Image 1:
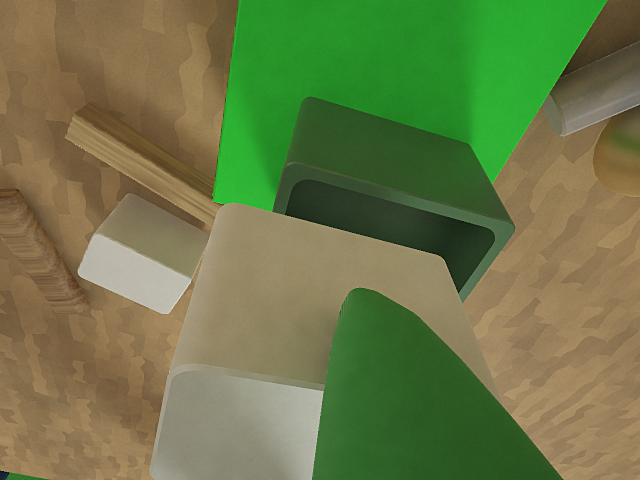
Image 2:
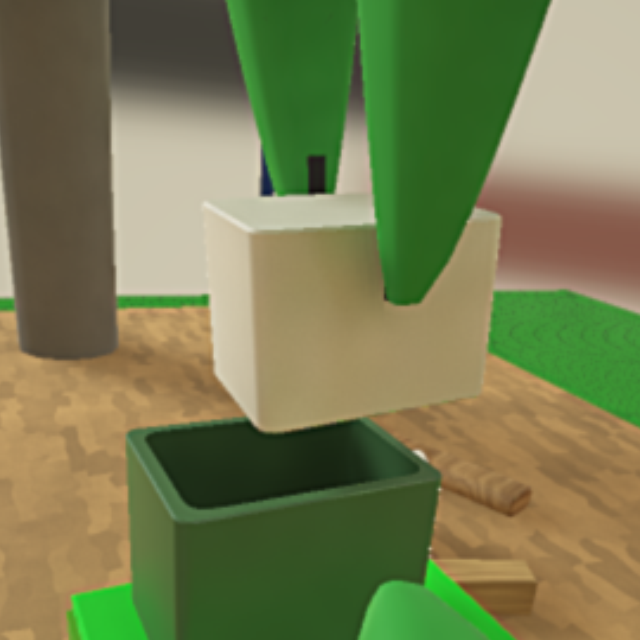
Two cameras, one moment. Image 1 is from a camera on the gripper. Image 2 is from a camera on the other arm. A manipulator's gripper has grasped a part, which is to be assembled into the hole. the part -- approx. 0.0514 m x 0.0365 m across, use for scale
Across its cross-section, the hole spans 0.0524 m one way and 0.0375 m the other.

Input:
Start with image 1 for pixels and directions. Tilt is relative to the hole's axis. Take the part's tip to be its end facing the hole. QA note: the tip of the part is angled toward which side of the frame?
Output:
Left
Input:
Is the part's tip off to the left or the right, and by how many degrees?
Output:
The left, 5°
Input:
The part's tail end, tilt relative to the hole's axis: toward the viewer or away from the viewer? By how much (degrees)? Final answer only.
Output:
1 deg away
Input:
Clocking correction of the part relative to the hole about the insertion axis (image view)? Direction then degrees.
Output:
CCW 3 deg
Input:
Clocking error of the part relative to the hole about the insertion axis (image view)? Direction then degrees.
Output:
CW 3 deg
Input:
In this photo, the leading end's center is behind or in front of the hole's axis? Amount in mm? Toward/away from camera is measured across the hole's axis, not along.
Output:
4 mm in front
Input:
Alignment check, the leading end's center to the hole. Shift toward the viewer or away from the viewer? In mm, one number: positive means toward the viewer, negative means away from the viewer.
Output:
-4
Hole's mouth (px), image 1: (374, 261)
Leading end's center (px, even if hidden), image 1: (315, 288)
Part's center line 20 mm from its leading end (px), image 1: (318, 361)
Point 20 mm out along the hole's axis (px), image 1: (378, 318)
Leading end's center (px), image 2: (346, 383)
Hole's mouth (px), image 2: (282, 452)
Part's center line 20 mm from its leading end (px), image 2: (347, 295)
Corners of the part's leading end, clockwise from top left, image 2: (214, 371), (406, 345), (484, 395), (264, 435)
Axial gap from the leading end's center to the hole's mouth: 15 mm
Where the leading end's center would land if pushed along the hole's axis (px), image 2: (340, 442)
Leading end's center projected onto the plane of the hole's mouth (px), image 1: (319, 249)
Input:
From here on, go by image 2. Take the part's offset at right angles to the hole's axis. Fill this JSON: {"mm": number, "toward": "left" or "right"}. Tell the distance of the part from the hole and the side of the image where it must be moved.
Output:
{"mm": 13, "toward": "left"}
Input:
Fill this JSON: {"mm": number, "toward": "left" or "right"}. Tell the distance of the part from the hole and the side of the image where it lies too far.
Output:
{"mm": 13, "toward": "right"}
